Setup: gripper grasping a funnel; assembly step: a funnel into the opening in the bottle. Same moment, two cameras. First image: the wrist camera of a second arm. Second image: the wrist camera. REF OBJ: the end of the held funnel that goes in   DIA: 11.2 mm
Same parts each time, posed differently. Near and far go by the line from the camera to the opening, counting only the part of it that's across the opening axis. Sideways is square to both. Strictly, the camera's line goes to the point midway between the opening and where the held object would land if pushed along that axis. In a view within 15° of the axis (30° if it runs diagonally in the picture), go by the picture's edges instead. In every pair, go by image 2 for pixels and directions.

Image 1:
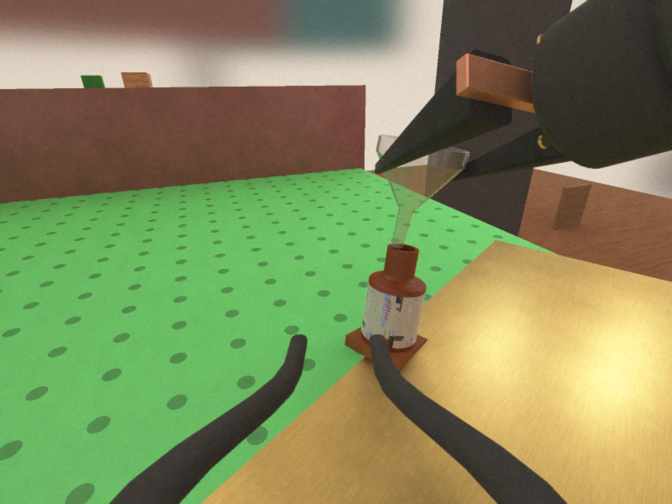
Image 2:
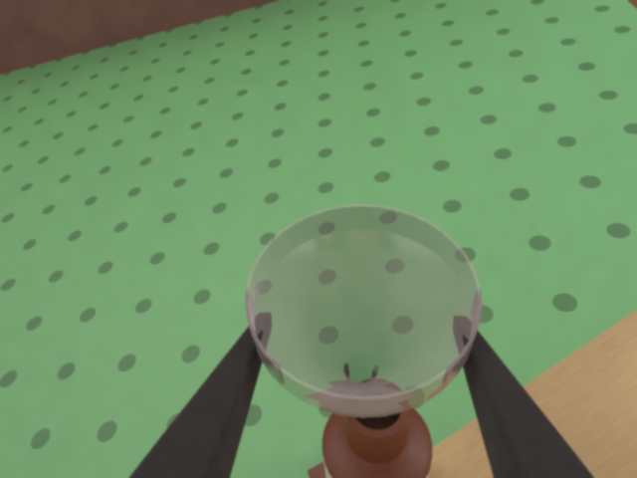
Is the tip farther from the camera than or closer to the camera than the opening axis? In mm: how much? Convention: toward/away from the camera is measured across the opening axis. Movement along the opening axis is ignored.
0 mm
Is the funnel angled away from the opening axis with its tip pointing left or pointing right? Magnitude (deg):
left, 1°
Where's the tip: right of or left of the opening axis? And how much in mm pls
left, 6 mm
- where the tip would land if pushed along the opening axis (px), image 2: [360, 406]
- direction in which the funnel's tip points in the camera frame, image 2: [0.06, 0.66, 0.75]

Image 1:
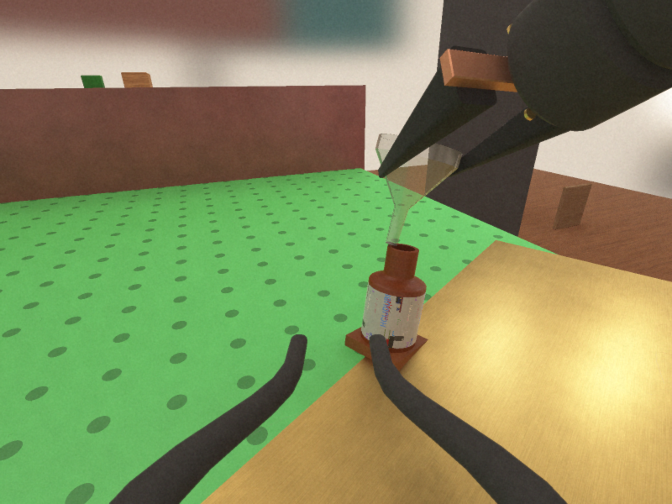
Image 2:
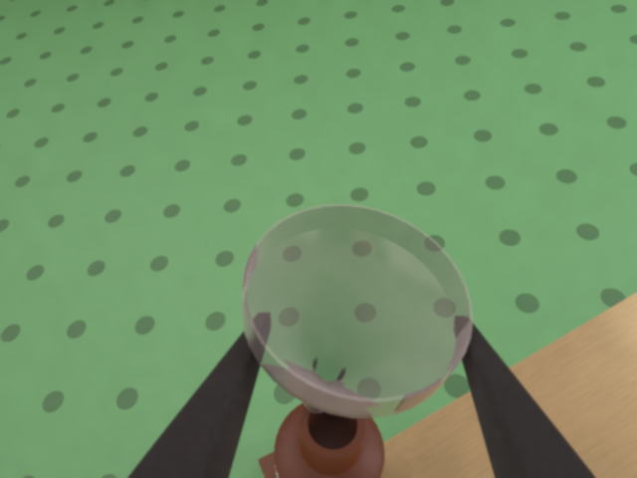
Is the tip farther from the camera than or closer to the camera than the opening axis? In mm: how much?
farther, 7 mm
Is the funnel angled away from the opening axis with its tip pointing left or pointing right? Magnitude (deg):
left, 8°
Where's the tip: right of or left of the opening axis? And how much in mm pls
left, 7 mm
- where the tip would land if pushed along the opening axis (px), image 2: [315, 402]
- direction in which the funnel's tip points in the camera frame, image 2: [-0.16, 0.64, 0.75]

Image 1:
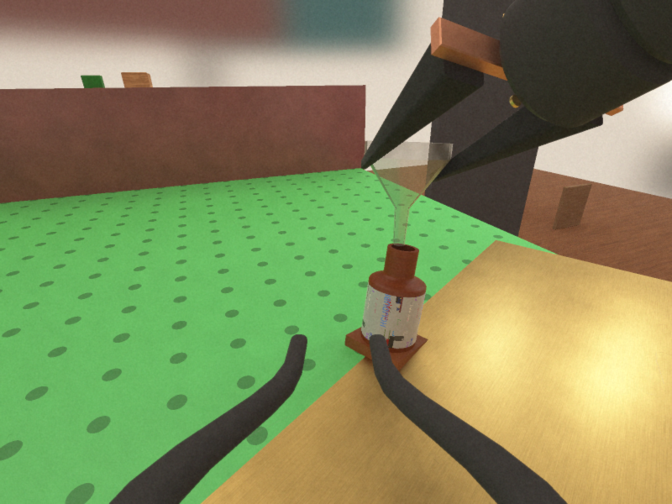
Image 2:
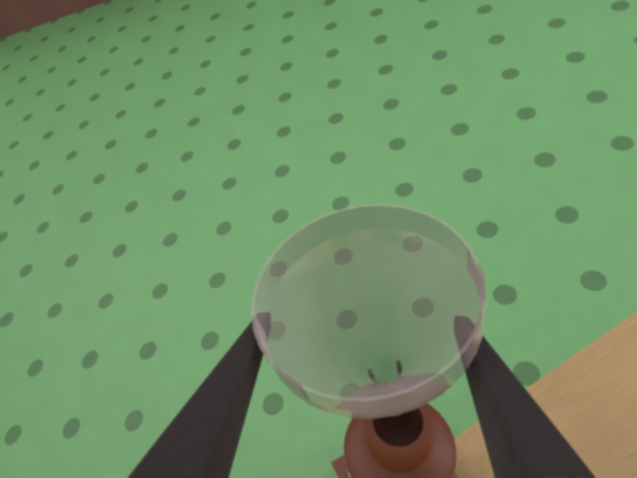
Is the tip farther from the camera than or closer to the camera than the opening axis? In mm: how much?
farther, 6 mm
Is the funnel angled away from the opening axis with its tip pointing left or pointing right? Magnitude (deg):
right, 5°
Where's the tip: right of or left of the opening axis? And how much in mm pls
left, 1 mm
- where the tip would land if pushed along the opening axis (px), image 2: [394, 405]
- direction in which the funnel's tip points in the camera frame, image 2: [0.22, 0.65, 0.73]

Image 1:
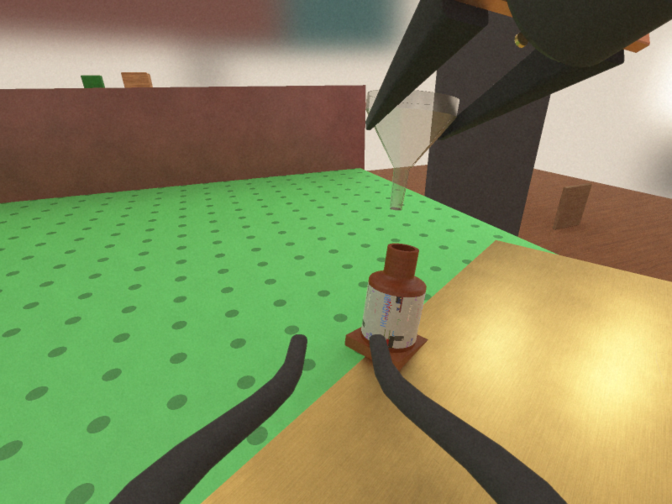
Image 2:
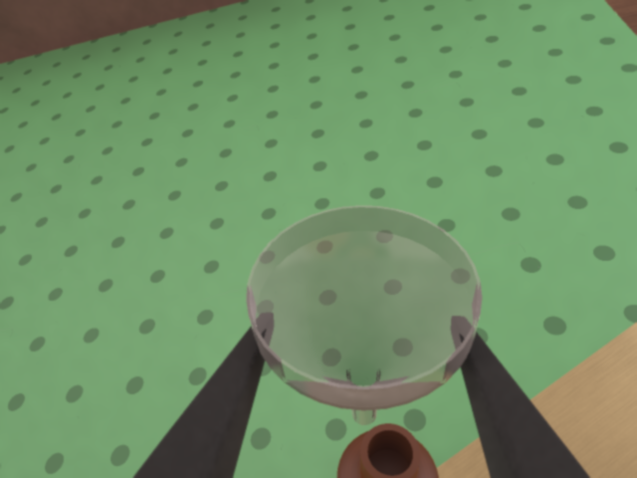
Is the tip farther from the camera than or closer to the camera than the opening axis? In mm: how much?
farther, 1 mm
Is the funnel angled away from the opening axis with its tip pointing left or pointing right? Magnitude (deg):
right, 1°
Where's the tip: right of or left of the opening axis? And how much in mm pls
left, 11 mm
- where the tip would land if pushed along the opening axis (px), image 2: [364, 445]
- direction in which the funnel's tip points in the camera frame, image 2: [0.08, 0.70, 0.71]

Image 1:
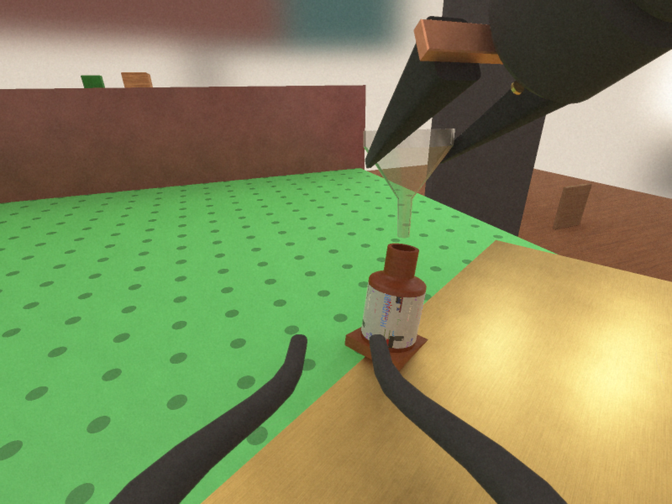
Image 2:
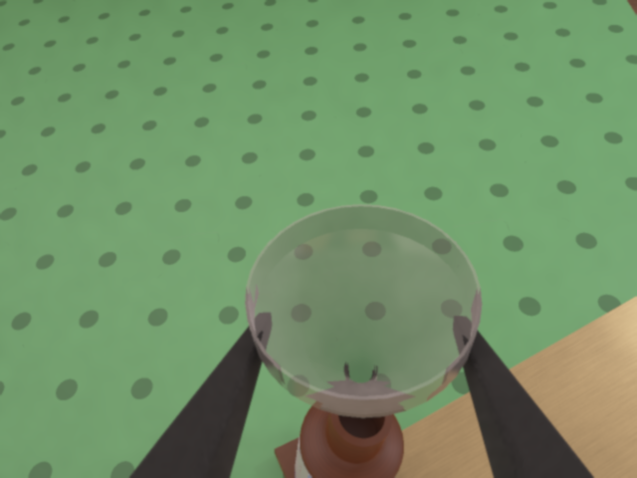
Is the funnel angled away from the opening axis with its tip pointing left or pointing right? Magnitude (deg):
right, 8°
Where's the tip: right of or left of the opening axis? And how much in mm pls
left, 2 mm
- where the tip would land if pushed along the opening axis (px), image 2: [357, 413]
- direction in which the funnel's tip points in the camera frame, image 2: [0.06, 0.66, 0.75]

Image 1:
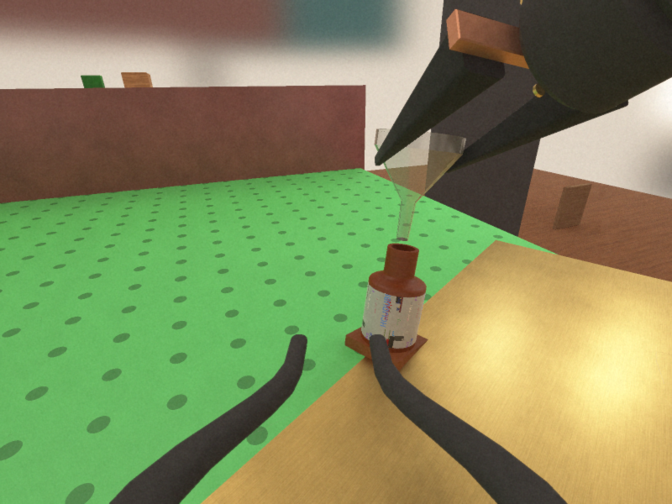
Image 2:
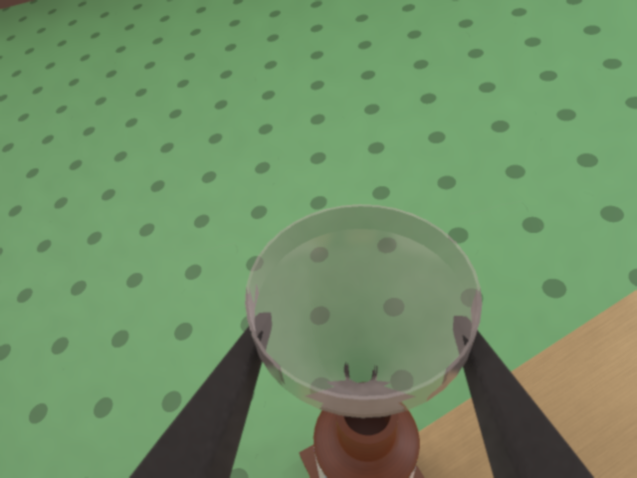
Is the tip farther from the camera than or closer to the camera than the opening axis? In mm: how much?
0 mm
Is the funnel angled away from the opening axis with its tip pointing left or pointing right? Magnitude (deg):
0°
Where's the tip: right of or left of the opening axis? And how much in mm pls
left, 2 mm
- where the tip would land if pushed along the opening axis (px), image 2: [360, 411]
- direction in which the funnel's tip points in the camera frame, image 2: [0.06, 0.66, 0.75]
